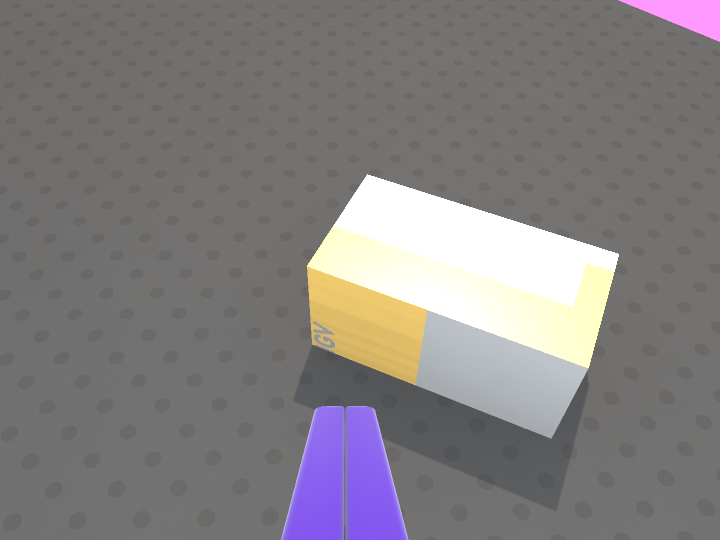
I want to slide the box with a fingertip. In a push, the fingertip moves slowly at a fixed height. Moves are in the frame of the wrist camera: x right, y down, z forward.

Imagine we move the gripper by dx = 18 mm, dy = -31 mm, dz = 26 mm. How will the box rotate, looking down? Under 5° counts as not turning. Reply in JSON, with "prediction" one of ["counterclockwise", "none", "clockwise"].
{"prediction": "clockwise"}

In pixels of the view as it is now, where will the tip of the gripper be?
[425, 258]

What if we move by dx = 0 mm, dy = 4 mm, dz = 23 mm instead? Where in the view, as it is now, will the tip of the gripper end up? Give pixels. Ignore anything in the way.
[347, 411]

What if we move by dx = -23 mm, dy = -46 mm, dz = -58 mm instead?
[122, 104]
